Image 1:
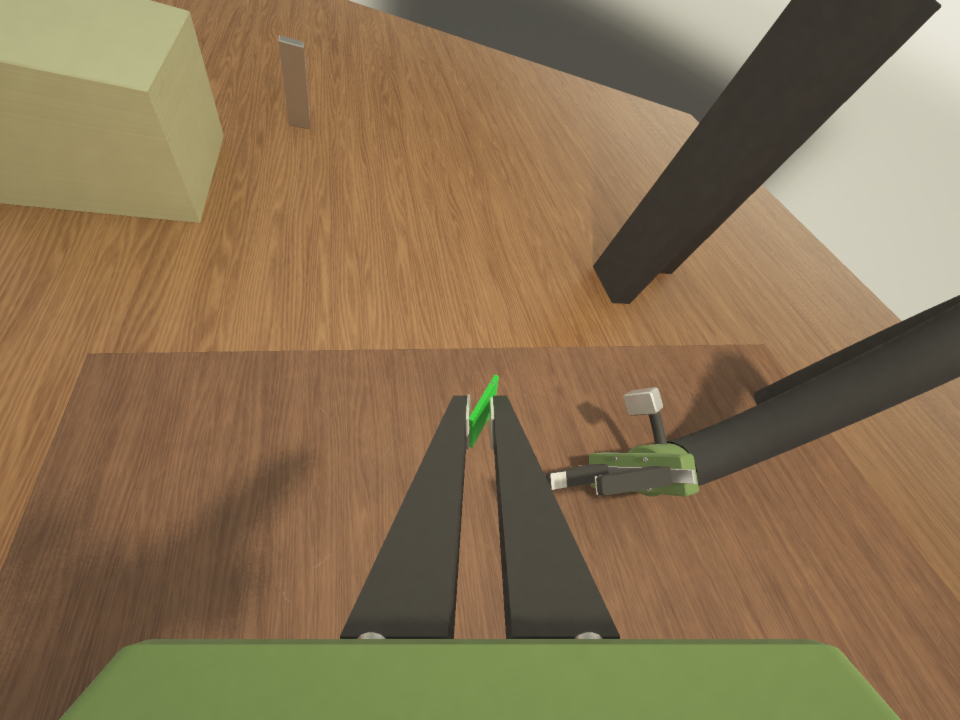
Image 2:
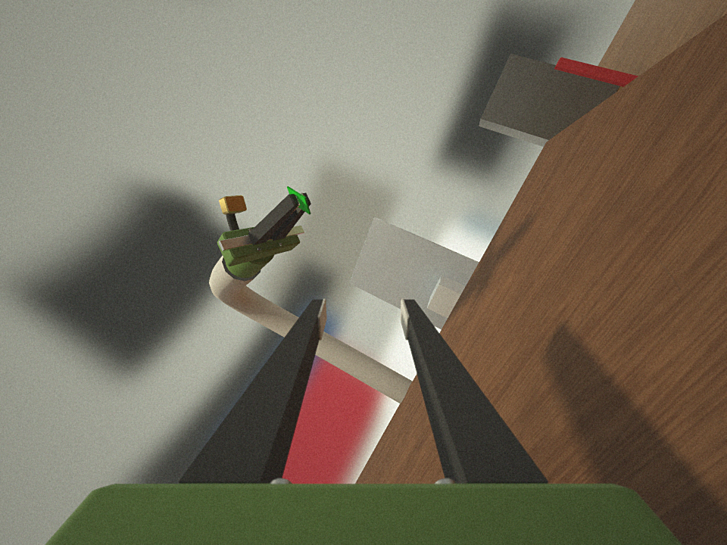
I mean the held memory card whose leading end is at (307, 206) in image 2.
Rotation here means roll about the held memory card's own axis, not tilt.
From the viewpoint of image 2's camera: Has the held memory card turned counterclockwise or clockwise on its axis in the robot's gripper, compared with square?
counterclockwise

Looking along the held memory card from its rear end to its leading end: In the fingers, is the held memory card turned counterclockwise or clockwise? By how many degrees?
28 degrees clockwise

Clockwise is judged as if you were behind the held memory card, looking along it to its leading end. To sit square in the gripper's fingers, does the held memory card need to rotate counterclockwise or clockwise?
counterclockwise

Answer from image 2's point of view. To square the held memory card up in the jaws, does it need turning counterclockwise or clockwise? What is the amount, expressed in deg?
28 degrees clockwise
